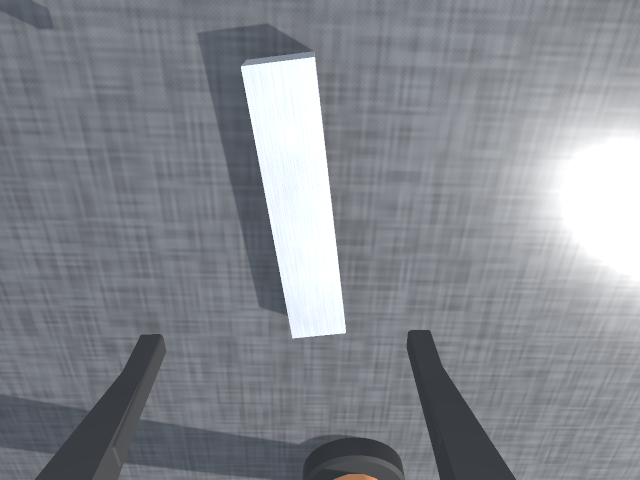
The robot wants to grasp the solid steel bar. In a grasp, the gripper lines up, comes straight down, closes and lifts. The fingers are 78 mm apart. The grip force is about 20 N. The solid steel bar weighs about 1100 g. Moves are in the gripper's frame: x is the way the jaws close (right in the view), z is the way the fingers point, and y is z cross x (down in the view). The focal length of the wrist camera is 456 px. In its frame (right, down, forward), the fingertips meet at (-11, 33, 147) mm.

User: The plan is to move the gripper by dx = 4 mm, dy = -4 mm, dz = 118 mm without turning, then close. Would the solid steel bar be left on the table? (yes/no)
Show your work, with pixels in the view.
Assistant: Open fingertips: (232, 188) and (375, 186)
Their height above the table: 27 mm
Way in: clear.
Between the pads: nothing. They close 4 mm short of it.
Answer: yes

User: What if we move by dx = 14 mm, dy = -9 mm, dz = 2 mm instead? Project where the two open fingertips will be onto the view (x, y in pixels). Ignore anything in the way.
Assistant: (207, 317) and (453, 313)

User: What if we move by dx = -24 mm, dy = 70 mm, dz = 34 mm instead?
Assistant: (160, 409) and (329, 406)

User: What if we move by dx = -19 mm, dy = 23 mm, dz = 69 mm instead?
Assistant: (174, 280) and (337, 278)

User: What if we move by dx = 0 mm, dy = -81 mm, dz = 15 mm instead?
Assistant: (128, 70) and (422, 66)
